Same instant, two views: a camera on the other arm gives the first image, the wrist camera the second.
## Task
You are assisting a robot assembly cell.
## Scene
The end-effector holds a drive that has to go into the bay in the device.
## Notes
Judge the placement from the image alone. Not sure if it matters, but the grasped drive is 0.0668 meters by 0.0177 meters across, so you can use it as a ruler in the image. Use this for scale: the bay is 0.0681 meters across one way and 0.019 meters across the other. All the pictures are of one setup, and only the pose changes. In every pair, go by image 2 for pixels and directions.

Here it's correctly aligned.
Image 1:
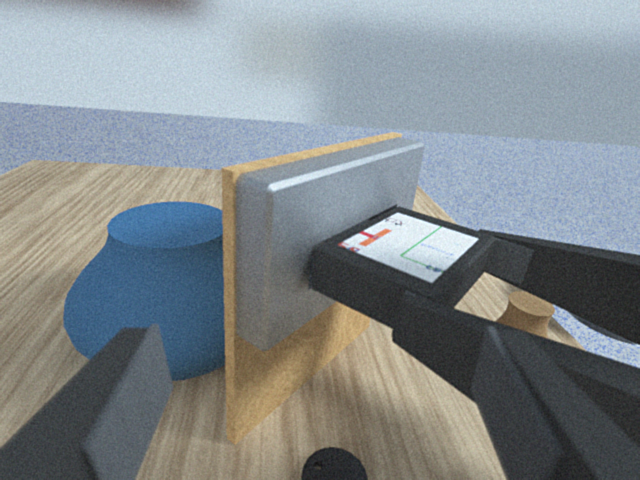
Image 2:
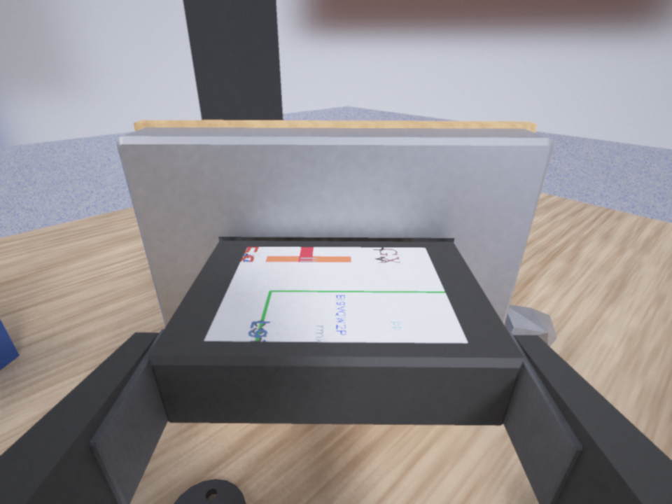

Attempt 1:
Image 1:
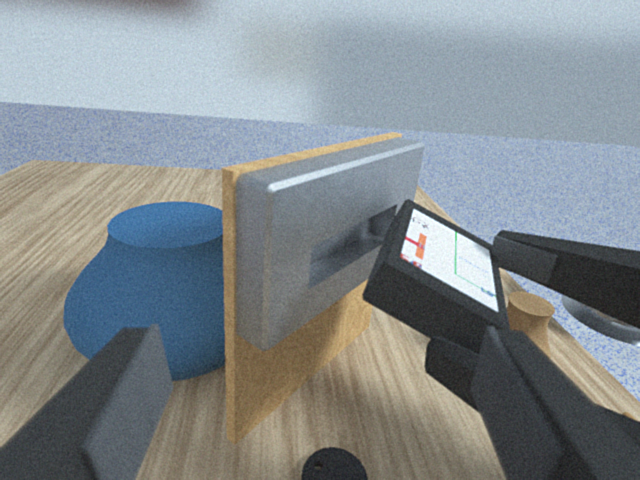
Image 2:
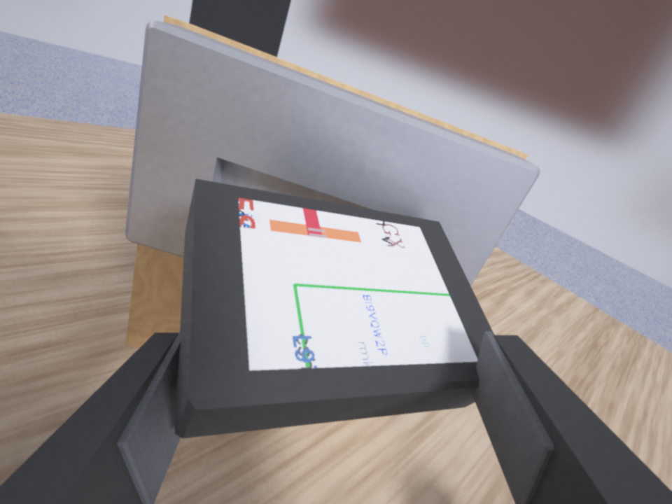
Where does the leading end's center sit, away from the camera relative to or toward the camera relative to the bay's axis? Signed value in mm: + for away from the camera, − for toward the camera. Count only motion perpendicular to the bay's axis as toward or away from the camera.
-5.9
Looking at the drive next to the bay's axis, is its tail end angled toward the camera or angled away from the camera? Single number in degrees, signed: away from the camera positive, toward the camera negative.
25
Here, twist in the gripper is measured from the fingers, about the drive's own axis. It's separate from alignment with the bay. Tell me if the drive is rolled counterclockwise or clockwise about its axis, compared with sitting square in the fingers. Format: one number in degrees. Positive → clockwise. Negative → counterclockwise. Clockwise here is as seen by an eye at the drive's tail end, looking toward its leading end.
24

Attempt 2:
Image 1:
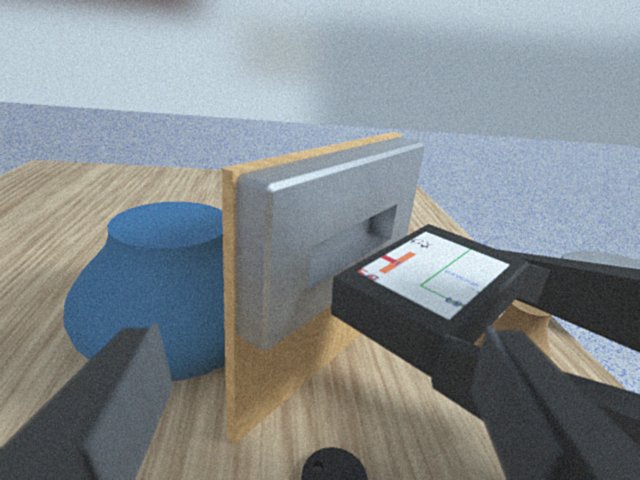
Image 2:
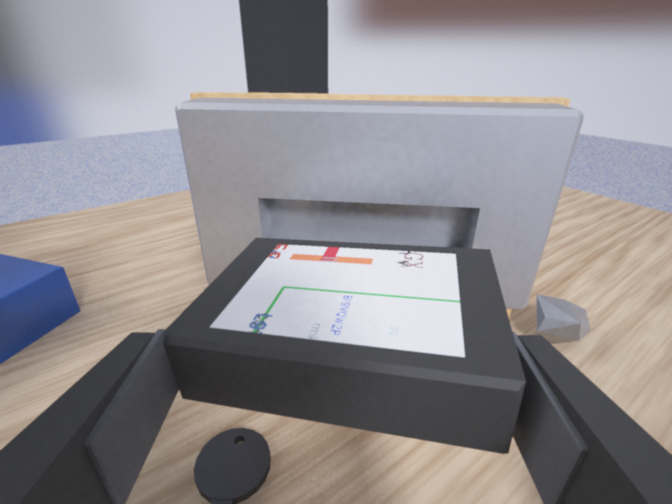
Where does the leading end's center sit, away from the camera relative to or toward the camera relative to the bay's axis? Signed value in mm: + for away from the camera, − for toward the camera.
6.2
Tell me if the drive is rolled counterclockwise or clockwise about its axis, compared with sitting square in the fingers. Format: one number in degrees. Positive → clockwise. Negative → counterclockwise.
-4
